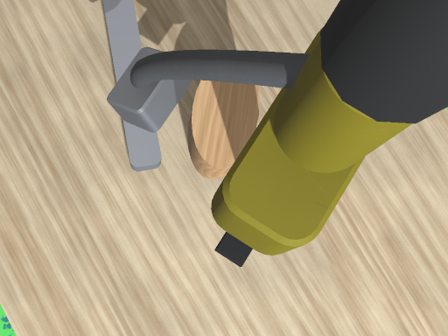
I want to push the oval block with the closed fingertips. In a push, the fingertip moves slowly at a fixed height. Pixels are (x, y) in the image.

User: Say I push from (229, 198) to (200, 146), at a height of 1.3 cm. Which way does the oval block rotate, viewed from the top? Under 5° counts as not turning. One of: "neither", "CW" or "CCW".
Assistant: CW
